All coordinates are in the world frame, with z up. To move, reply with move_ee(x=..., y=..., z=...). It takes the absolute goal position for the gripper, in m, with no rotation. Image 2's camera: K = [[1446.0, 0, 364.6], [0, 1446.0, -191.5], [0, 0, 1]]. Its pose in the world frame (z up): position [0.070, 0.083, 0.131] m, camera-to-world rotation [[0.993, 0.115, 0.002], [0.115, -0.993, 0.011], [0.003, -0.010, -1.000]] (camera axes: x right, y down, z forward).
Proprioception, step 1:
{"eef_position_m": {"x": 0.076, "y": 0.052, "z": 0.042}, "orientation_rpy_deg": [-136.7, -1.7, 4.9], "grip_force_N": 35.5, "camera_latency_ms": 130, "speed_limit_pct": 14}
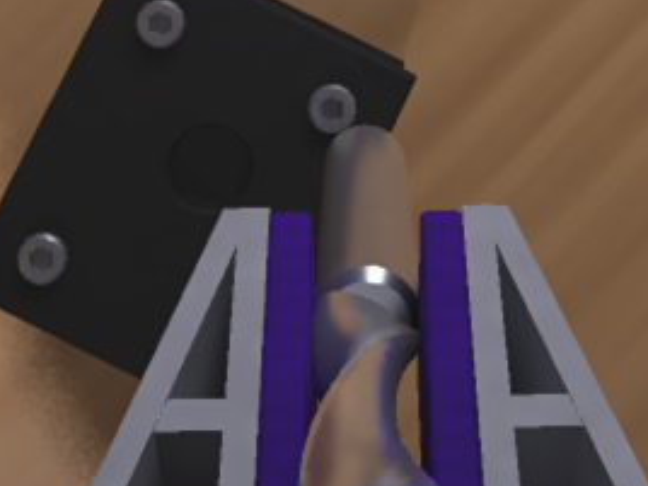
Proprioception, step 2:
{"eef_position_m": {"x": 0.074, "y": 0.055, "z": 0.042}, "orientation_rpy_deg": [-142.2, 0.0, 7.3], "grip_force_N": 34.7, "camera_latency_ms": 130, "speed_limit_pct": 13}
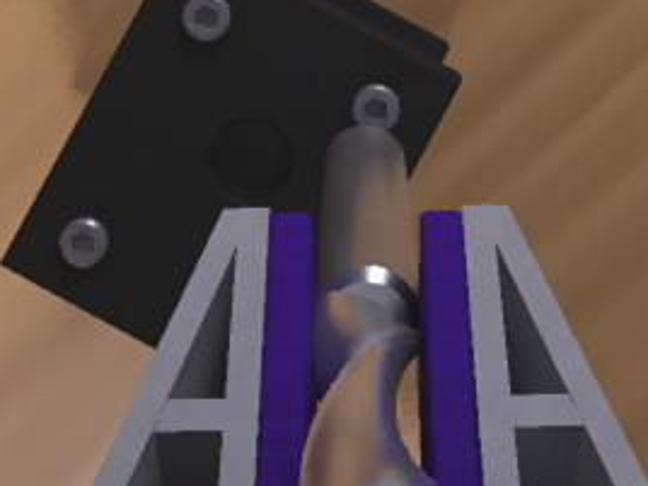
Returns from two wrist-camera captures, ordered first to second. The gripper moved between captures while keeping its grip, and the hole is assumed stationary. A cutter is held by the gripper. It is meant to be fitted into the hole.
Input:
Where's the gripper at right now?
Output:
{"x": 0.074, "y": 0.055, "z": 0.042}
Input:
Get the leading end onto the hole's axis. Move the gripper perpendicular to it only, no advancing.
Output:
move_ee(x=0.065, y=0.053, z=0.042)
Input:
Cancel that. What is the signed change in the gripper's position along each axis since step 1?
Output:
{"x": -0.002, "y": 0.003, "z": 0.000}
